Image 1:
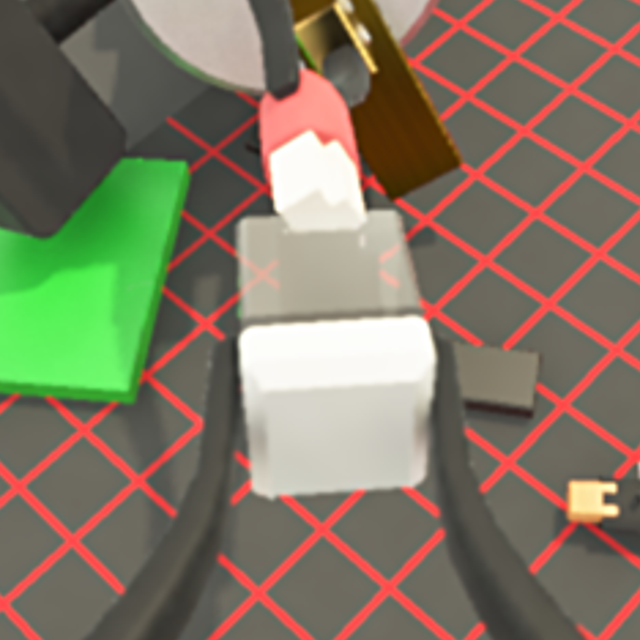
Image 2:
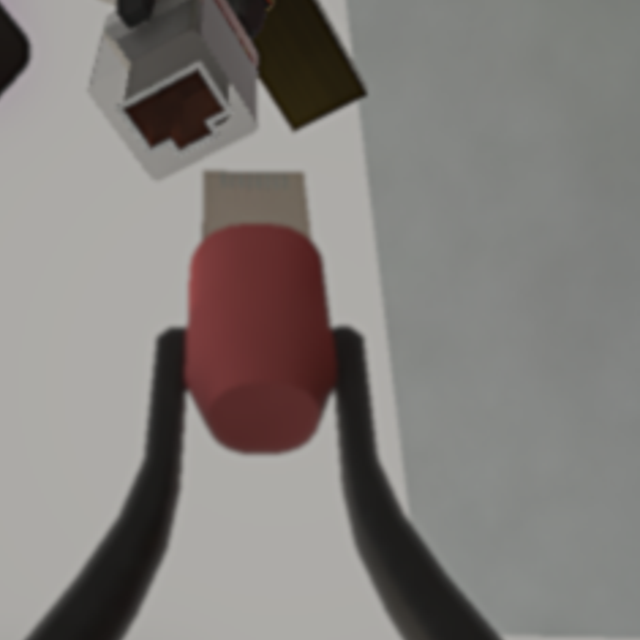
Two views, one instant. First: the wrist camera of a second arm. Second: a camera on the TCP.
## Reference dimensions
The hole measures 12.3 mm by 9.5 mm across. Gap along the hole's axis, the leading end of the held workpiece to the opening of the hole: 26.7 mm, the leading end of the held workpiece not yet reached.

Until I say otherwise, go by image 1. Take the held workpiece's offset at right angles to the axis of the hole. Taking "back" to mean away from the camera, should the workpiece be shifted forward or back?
forward
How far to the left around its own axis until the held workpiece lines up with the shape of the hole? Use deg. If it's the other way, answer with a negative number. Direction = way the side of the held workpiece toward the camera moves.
-31
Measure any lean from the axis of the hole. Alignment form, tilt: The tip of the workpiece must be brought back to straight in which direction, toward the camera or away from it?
The tip must be brought back 2° away from the camera.
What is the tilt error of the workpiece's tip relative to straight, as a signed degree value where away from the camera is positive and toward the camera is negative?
-2°
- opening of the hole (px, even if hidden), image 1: (319, 283)
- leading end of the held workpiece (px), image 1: (321, 229)
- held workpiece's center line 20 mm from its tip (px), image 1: (310, 155)
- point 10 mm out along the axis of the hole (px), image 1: (312, 230)
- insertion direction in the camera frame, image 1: [0.09, 0.69, -0.72]
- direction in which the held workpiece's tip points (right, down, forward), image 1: [0.09, 0.67, -0.74]
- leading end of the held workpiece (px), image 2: (252, 194)
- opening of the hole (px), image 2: (173, 109)
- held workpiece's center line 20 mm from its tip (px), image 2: (257, 299)
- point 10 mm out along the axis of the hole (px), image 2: (169, 147)
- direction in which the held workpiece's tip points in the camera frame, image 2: [-0.04, -0.67, 0.74]
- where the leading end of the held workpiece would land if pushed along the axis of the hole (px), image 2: (253, 86)
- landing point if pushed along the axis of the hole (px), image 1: (340, 359)
